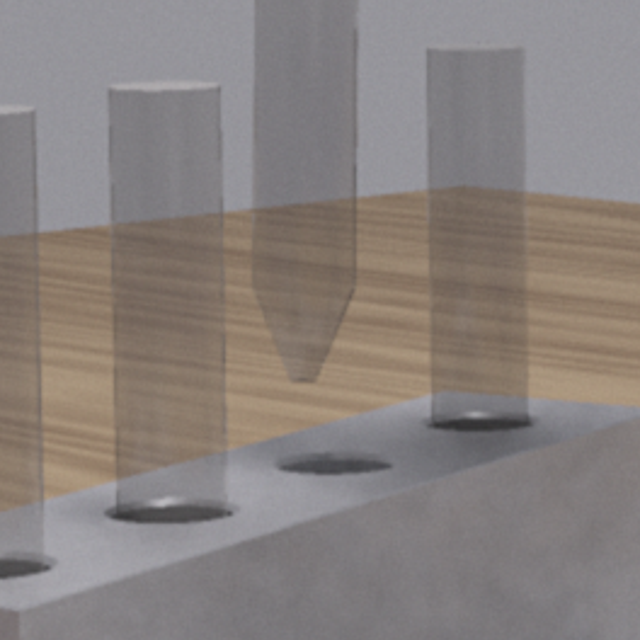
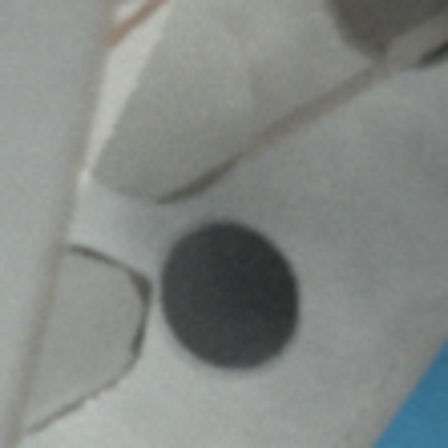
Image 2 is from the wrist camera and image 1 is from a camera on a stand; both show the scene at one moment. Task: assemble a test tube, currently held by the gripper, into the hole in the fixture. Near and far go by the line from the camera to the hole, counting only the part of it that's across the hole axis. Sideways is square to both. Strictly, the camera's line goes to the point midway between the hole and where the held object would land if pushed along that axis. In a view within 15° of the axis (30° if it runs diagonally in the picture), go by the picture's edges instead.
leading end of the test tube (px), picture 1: [303, 381]
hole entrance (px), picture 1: [335, 463]
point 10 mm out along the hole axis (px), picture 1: [335, 399]
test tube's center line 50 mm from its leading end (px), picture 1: [305, 61]
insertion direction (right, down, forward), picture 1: [0.01, 1.00, 0.08]
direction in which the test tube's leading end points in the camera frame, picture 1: [-0.01, 1.00, 0.01]
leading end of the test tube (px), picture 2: [136, 288]
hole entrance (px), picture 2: [224, 300]
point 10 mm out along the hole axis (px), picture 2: [187, 327]
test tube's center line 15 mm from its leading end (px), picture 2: [72, 321]
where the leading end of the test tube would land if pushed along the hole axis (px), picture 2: [184, 257]
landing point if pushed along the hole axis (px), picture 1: [304, 458]
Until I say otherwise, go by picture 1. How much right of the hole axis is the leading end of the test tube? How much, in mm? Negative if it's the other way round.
-4.9
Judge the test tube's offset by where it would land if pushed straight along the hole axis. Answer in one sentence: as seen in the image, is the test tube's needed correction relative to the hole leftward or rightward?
Its needed correction is rightward.
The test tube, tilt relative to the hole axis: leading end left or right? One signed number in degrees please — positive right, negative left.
-1.4
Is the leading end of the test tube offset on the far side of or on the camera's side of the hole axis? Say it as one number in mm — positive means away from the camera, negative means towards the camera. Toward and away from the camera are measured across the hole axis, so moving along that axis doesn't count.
4.9
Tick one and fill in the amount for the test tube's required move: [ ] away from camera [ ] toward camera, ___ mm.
Toward camera, 4.9 mm
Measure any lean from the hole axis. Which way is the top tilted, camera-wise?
Away from the camera.
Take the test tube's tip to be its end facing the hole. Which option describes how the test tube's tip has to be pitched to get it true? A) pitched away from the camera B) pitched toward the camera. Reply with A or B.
A
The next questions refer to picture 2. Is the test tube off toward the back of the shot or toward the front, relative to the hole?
Toward the back
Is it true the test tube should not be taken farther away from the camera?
Yes
